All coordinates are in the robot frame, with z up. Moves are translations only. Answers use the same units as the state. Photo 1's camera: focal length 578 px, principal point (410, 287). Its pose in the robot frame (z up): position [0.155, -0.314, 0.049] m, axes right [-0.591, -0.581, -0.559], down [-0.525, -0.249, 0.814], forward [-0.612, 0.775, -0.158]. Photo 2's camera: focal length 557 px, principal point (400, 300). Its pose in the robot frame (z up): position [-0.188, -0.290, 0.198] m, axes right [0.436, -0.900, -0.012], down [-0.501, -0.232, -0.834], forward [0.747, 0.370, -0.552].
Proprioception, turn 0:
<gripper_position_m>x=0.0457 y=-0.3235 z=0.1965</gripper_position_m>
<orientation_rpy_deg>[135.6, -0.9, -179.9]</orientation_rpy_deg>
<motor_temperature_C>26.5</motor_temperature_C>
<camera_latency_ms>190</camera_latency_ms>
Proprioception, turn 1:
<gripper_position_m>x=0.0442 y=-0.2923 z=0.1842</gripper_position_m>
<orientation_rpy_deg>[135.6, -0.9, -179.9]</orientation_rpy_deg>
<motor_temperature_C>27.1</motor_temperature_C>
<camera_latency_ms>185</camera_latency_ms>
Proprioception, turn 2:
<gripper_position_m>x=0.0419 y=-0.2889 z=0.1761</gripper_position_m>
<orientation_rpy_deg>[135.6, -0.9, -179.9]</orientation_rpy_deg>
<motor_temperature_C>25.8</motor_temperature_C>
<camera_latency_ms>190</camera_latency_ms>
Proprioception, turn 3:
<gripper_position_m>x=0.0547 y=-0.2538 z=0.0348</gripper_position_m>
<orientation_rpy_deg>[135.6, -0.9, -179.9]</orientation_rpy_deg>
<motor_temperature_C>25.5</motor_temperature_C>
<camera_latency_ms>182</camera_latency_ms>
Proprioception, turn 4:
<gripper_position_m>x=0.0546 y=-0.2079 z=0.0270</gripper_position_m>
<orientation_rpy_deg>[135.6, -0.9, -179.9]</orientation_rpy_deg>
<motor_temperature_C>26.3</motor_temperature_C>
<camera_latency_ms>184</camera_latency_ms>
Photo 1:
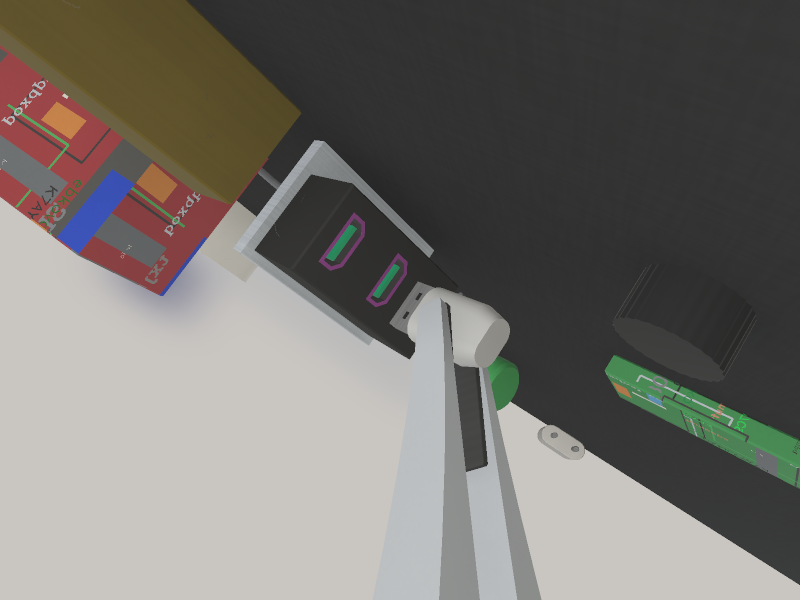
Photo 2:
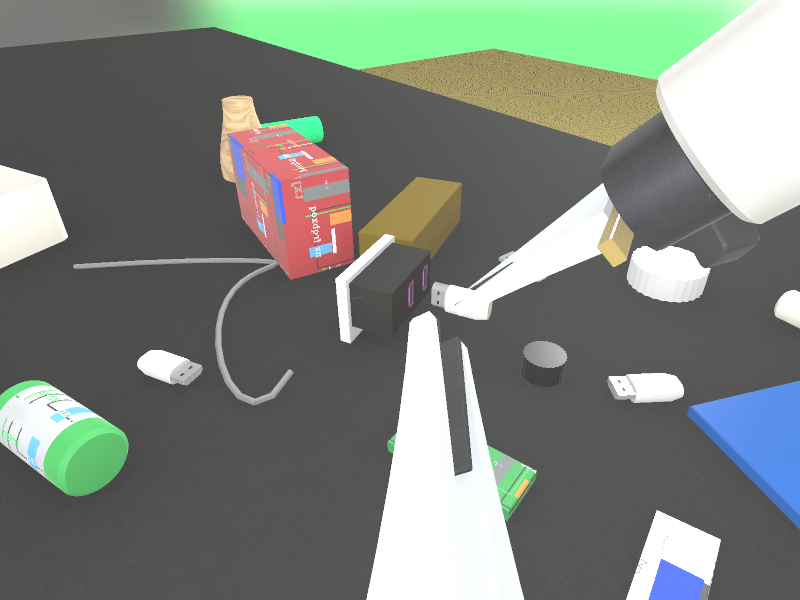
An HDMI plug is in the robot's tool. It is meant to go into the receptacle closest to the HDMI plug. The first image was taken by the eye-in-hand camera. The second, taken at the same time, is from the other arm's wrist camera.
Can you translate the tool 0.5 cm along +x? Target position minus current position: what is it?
x=0.0050 y=0.0000 z=0.0000
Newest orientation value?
[135.6, -0.9, -179.9]
